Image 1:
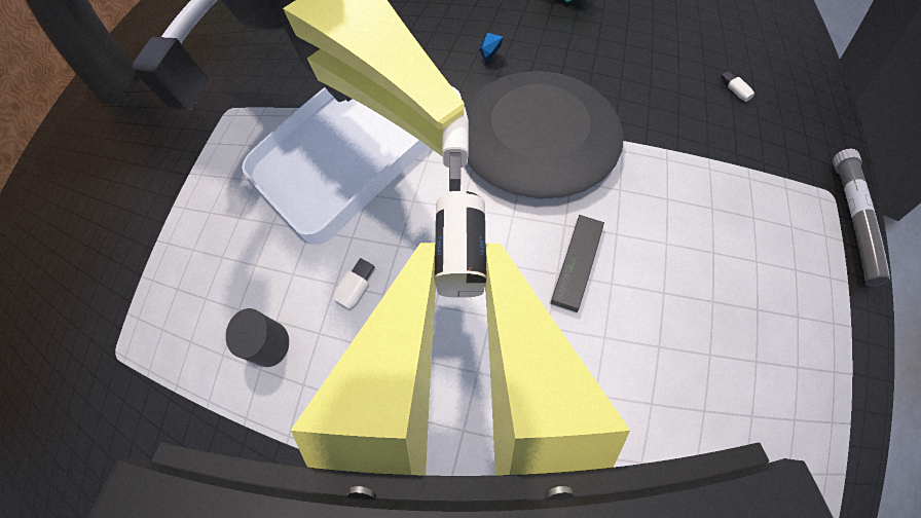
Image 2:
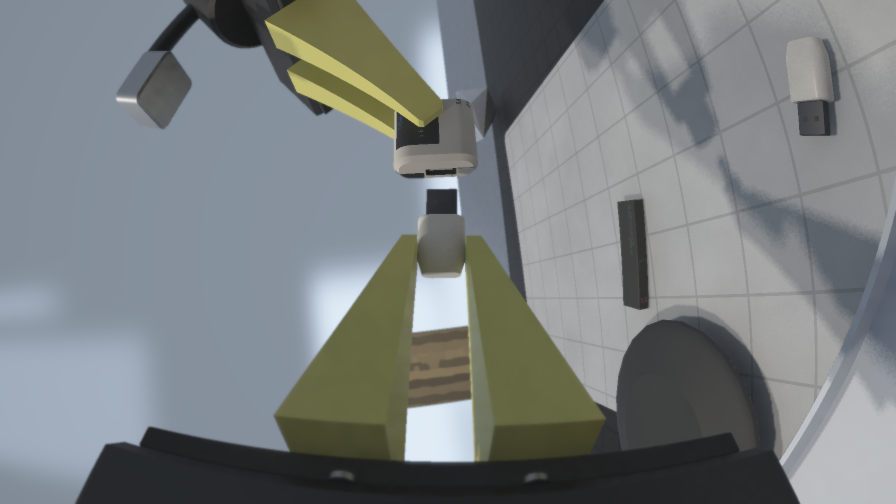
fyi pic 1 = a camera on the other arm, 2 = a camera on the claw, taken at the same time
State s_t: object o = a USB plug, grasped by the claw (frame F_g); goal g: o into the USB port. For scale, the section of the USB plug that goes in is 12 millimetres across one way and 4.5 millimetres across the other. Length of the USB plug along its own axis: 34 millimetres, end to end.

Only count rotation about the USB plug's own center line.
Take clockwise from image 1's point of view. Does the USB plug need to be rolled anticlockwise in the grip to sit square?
yes
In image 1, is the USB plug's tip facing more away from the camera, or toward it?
toward
